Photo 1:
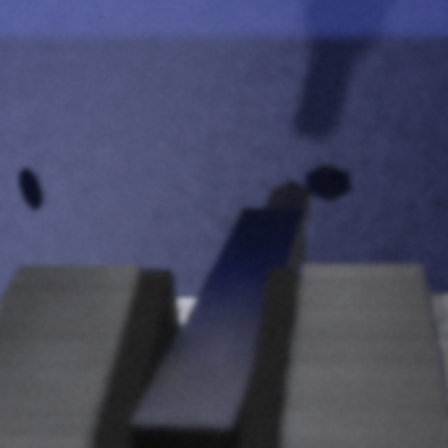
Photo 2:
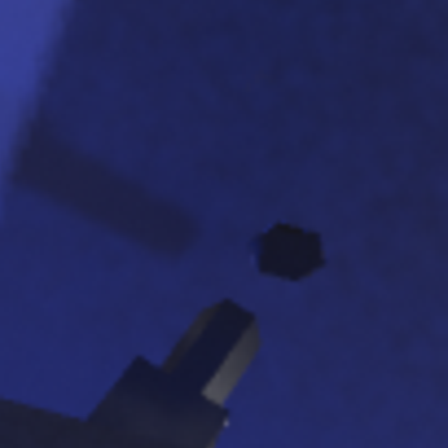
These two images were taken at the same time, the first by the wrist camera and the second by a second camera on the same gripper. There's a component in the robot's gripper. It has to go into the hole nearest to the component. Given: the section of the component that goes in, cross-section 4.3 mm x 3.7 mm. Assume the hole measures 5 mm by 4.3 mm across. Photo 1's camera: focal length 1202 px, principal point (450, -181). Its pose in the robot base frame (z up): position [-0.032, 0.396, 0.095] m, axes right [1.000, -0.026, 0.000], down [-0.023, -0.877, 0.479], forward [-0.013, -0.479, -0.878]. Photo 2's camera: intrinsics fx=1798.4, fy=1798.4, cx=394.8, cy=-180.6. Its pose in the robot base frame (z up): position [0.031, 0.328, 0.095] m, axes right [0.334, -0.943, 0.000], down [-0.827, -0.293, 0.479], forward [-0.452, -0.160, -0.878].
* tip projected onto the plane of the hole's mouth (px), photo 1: (296, 166)
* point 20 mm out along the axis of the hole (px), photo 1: (306, 360)
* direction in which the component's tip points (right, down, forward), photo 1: [0.04, -0.13, 0.99]
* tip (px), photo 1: (291, 199)
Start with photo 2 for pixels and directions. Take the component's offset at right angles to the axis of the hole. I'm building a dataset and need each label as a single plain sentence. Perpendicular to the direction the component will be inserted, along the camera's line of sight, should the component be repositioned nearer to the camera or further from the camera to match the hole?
It should be repositioned nearer to the camera.
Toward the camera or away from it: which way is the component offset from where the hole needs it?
Away
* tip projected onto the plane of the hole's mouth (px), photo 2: (238, 276)
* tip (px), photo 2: (232, 326)
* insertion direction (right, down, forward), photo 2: [0.00, -0.48, 0.88]
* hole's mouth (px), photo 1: (328, 183)
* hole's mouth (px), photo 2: (287, 254)
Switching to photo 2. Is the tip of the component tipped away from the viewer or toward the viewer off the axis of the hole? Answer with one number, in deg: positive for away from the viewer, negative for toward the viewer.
3
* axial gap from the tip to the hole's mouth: 4 mm
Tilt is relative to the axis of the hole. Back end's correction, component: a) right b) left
a
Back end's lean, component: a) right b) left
b
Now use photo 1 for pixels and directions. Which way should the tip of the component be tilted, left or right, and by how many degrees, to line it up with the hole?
Left, 6 degrees
